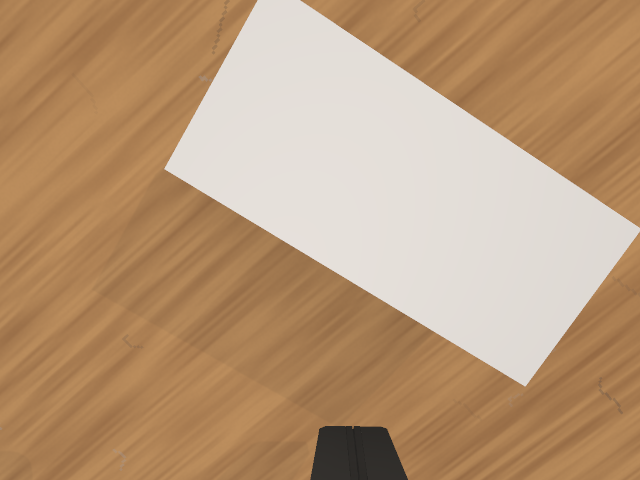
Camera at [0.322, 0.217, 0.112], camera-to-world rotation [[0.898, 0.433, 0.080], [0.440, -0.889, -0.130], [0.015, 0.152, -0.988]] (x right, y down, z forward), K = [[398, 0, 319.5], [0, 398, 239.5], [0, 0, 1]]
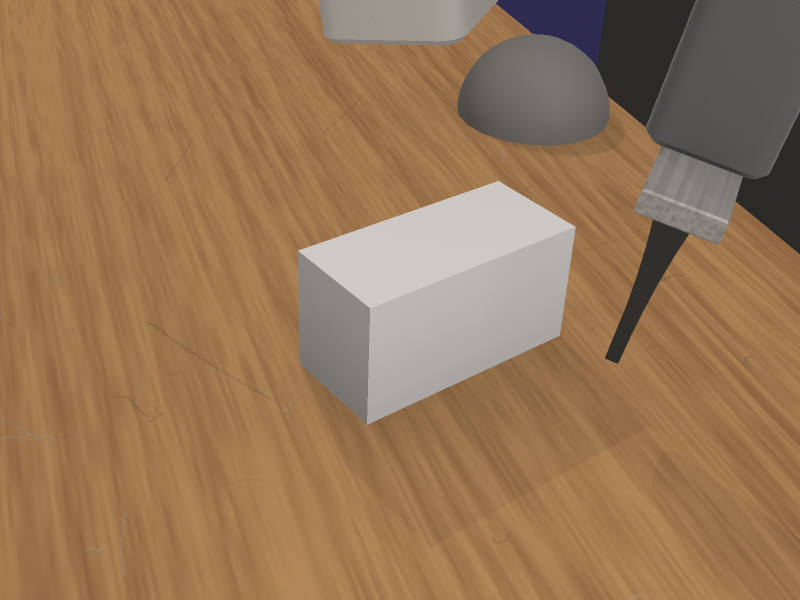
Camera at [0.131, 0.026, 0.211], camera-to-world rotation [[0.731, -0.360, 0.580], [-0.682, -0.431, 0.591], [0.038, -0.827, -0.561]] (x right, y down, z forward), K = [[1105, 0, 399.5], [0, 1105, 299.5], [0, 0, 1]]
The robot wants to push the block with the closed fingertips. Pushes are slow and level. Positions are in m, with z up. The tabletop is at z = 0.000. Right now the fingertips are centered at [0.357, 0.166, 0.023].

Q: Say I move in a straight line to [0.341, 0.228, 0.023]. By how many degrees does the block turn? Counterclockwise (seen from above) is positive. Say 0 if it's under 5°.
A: 33
